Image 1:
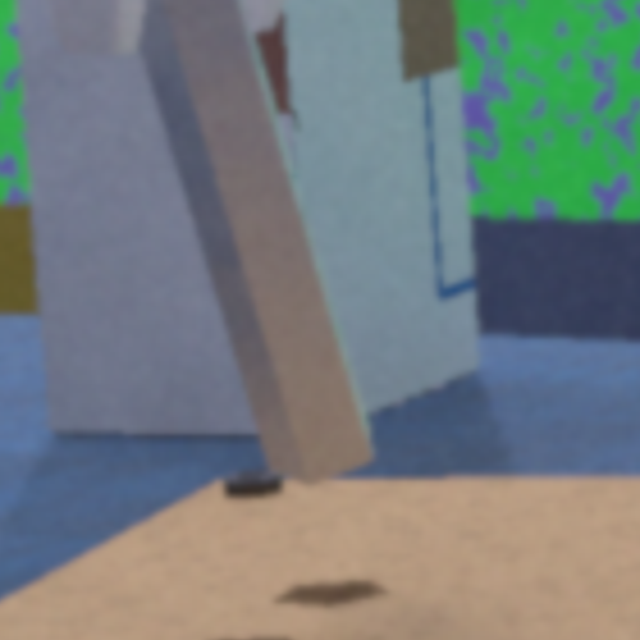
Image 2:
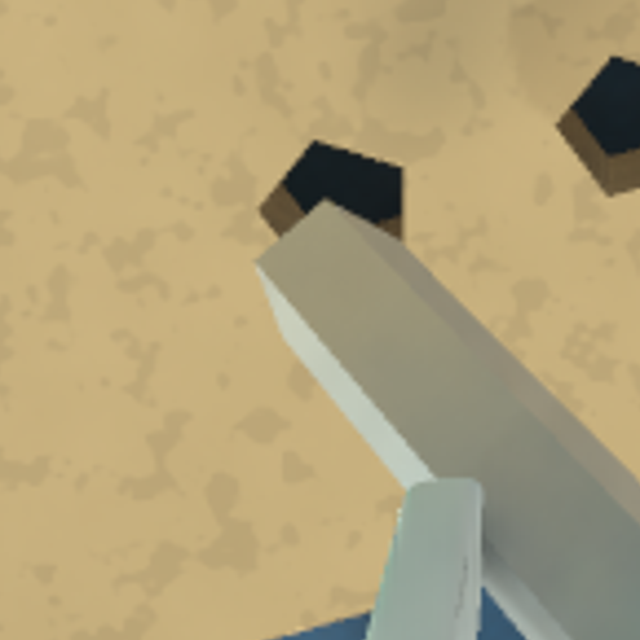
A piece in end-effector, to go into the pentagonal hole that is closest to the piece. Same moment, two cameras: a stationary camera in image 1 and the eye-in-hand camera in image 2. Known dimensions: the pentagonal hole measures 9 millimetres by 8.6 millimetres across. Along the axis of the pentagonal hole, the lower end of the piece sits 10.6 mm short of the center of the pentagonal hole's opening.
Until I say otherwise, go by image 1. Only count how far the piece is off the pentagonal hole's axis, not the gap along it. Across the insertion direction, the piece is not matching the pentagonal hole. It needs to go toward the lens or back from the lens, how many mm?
Back from the lens, 1 mm.
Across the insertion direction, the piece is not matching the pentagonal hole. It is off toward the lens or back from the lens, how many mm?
Toward the lens, 1 mm.
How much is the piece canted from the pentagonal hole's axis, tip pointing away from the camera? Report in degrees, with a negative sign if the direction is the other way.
19.5
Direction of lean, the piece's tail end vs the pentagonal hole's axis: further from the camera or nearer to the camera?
nearer
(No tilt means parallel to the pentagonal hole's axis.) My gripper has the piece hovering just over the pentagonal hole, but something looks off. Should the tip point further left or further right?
Further left.
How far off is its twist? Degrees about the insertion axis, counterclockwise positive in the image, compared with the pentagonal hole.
-16.8
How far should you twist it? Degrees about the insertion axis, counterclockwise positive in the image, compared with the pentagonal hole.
+16.8
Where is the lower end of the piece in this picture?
(325, 455)
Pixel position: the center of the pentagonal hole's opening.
(331, 593)
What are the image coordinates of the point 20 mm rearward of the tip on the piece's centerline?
(255, 223)
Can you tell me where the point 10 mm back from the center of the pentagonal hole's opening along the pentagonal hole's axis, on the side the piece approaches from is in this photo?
(322, 461)
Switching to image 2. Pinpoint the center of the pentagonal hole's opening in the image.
(338, 211)
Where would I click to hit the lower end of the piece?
(327, 272)
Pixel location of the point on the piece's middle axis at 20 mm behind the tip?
(444, 402)
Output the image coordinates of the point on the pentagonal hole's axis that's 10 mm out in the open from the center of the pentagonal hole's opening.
(321, 279)
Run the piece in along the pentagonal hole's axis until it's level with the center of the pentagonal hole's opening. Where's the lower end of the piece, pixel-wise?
(345, 200)
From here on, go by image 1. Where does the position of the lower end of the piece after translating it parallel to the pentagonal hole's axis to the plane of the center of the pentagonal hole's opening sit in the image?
(335, 595)
